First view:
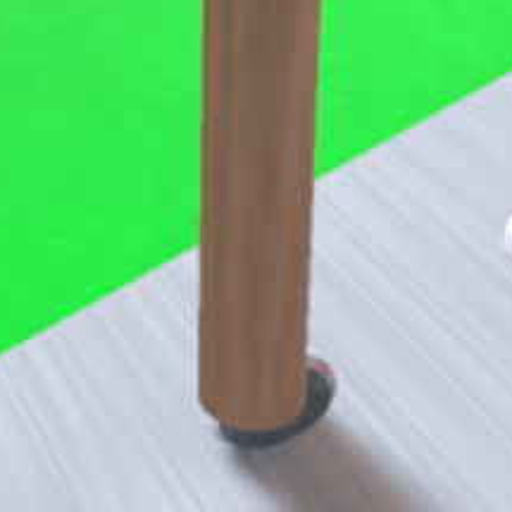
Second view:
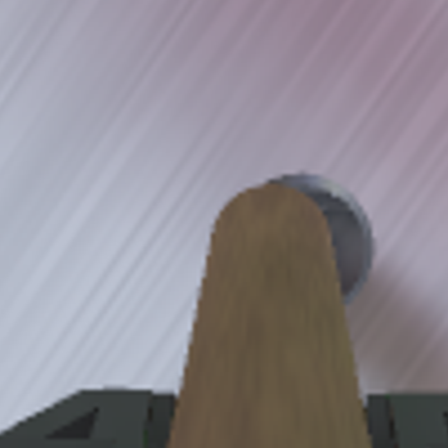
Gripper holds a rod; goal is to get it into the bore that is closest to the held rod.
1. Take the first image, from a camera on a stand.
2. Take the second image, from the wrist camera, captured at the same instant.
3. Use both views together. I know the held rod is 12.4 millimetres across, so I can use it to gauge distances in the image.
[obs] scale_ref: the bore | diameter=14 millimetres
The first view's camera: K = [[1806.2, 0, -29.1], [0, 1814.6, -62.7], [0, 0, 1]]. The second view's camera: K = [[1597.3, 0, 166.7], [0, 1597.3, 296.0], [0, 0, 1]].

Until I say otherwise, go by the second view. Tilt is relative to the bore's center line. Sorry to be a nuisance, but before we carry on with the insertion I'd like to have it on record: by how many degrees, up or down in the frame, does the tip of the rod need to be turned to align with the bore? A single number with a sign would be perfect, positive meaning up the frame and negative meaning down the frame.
-17.4°
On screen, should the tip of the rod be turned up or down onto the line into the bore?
down
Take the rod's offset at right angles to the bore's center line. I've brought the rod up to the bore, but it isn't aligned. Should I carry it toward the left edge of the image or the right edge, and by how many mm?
The right edge, 2.3 mm
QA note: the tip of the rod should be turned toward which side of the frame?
Right
